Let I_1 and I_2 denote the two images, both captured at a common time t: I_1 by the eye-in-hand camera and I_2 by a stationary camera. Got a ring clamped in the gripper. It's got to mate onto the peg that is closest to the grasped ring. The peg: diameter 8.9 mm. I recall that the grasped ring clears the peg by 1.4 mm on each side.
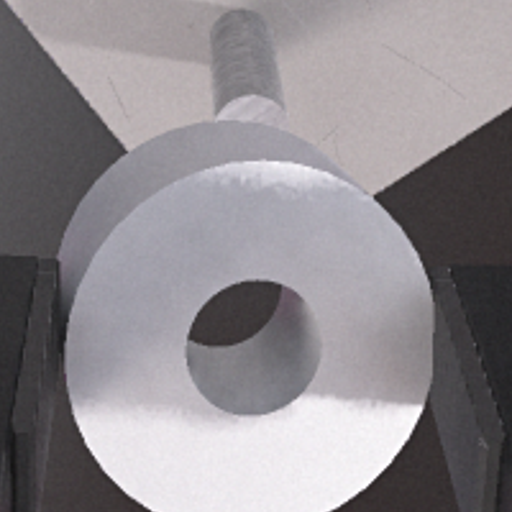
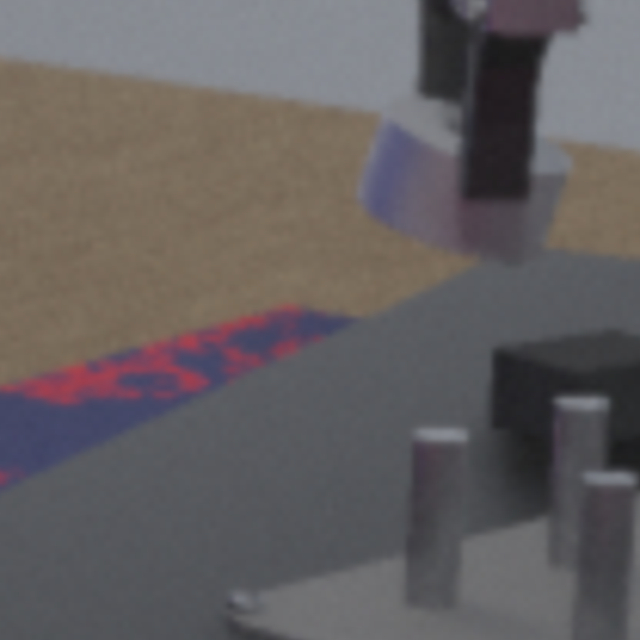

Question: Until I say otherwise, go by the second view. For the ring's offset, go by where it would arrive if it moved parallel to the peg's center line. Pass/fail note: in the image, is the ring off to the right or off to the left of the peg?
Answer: Off to the left
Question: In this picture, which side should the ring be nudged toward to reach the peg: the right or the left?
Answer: It should be nudged toward the right.
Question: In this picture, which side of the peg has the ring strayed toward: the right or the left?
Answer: It has strayed toward the left.
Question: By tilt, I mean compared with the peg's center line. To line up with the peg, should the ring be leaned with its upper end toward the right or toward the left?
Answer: Its upper end should be leaned toward the left.
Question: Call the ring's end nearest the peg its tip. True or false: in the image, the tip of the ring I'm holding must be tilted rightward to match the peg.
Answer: True
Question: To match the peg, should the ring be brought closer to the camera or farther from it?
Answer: Closer
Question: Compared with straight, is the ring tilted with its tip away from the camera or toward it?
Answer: It's tilted with its tip away from the camera.
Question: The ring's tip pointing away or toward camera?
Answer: away
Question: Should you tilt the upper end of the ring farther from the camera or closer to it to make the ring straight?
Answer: farther
